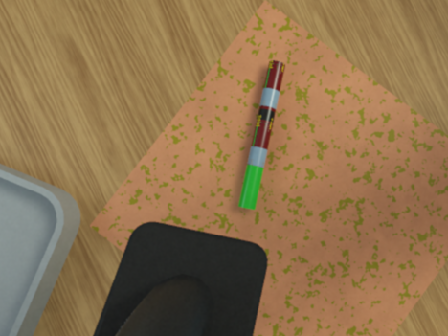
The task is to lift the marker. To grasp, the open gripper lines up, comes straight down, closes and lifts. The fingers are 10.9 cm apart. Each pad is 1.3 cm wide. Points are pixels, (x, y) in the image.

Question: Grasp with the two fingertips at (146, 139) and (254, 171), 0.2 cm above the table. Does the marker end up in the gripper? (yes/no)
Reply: no
